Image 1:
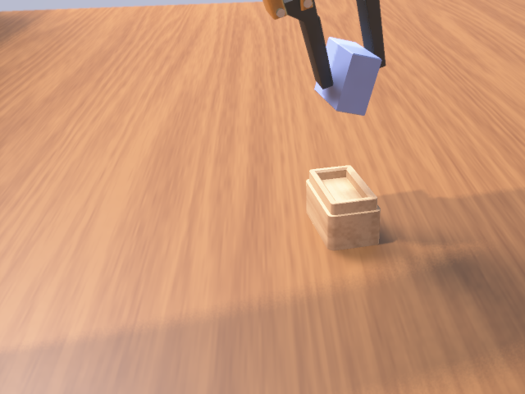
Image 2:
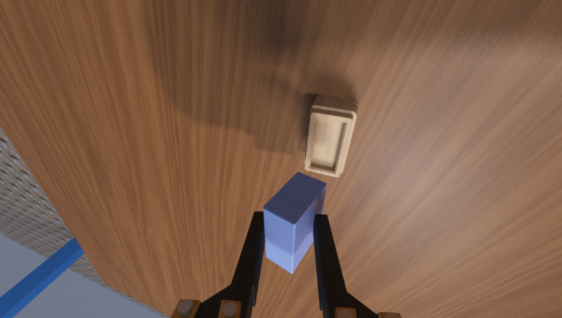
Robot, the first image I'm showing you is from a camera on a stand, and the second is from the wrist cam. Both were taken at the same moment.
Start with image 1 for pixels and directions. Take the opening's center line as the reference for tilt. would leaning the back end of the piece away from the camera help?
no
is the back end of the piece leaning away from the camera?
yes
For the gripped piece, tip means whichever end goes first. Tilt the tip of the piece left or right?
Right
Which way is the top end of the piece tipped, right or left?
It's tipped right.
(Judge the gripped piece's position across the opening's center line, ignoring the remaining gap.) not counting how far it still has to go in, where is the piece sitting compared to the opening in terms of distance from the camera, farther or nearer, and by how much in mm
farther, 10 mm
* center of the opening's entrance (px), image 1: (341, 183)
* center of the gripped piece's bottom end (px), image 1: (338, 102)
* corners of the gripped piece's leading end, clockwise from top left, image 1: (315, 90), (340, 95), (363, 115), (336, 111)
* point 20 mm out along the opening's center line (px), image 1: (342, 152)
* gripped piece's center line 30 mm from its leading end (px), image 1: (352, 53)
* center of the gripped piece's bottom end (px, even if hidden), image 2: (309, 202)
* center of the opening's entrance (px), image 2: (325, 147)
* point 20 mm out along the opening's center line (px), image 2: (321, 162)
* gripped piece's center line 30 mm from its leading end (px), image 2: (281, 238)
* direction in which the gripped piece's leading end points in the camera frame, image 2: [0.56, -0.48, 0.68]
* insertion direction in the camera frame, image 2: [0.31, -0.56, 0.77]
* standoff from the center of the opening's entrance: 47 mm
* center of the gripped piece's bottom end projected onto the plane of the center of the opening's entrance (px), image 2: (323, 159)
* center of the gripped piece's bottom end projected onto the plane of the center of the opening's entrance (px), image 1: (337, 176)
